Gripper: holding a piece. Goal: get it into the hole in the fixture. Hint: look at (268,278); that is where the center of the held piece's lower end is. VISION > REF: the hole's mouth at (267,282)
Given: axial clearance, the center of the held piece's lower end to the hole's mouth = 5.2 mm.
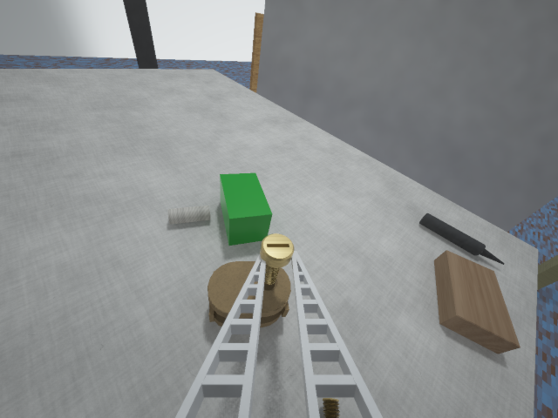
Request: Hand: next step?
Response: It's lined up and straight, so guide it straight in.
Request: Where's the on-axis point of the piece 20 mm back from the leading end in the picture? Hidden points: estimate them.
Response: (273,262)
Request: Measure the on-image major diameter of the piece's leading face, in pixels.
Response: 14
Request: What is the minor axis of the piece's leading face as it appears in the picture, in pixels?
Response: 13
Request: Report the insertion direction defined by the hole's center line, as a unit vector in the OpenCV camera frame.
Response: [-0.17, 0.71, 0.68]
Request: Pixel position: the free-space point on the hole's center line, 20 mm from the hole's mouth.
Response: (272,266)
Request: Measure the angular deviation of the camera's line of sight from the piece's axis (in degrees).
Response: 29.2
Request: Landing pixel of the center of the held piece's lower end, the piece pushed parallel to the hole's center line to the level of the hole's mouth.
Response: (267,282)
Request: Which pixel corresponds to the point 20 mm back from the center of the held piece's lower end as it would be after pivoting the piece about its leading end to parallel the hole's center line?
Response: (273,262)
